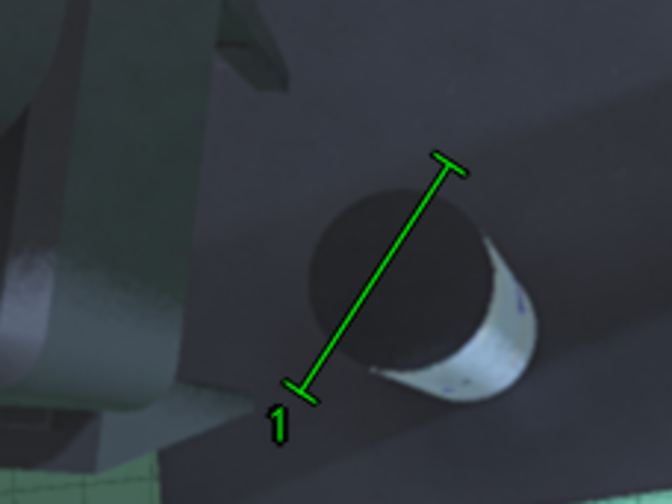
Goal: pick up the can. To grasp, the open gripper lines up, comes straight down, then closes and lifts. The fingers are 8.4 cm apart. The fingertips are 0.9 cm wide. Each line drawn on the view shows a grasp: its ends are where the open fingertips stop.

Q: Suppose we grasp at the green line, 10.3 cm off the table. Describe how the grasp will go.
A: It's held firmly, and lifts cleanly.
